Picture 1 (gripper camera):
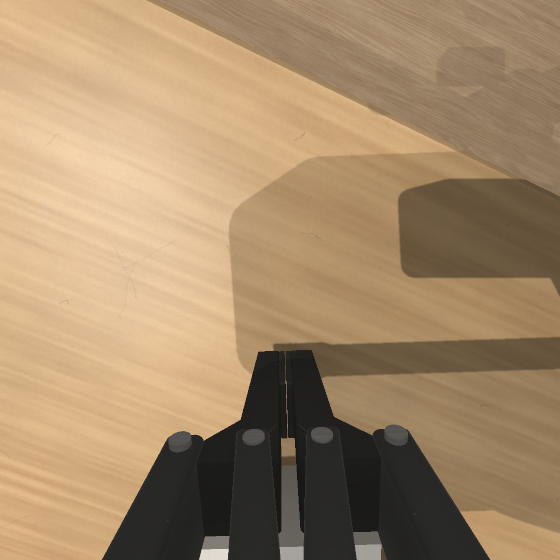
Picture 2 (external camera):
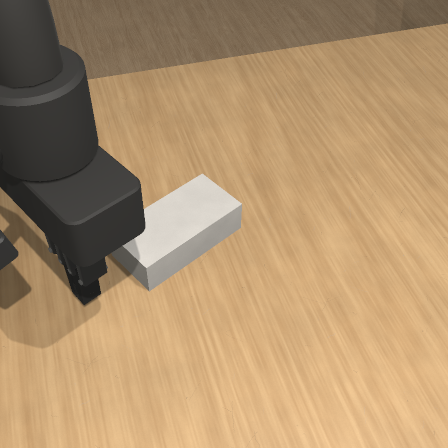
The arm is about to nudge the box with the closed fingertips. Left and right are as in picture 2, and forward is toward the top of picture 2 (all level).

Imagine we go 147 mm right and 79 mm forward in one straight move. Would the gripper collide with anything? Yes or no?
Yes
